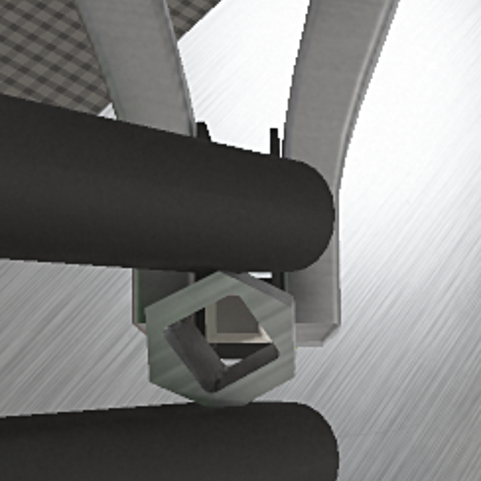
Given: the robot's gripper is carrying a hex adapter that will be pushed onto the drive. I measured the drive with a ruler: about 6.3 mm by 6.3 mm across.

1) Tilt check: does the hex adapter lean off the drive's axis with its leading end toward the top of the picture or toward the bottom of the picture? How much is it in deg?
4.7° up
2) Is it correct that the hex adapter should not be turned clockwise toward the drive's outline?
No
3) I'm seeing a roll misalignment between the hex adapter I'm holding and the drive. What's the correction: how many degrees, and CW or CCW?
31.1° CW
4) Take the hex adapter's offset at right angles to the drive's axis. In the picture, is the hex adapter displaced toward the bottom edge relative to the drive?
Yes
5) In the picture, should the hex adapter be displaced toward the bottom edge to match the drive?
No
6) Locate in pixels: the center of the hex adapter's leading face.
(238, 325)
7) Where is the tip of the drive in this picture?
(237, 314)
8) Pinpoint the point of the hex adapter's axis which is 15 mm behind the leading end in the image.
(228, 336)
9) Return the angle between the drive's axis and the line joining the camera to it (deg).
3.4
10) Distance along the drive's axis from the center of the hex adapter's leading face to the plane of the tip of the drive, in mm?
Can't tell exactly from nearly end-on: probably 0 to 13 mm. A look from the side would settle it.
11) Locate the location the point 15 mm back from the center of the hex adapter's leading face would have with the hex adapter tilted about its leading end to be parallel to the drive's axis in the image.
(227, 323)
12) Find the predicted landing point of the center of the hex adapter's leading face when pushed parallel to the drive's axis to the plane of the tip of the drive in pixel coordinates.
(239, 325)
